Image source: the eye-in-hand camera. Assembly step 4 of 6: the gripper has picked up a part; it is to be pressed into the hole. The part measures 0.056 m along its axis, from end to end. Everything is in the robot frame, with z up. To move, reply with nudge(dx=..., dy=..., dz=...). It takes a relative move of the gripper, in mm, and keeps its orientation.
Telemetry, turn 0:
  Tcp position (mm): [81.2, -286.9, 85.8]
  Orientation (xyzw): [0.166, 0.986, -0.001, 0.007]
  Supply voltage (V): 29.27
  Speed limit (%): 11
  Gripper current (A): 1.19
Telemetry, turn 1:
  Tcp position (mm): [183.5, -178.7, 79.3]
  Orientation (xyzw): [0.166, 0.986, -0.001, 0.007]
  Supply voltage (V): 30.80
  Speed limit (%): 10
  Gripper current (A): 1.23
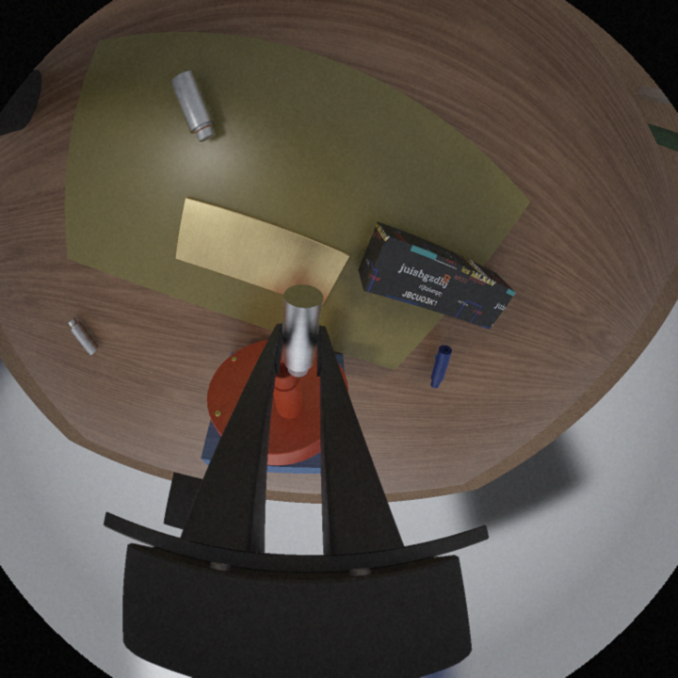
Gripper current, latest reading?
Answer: 1.23 A
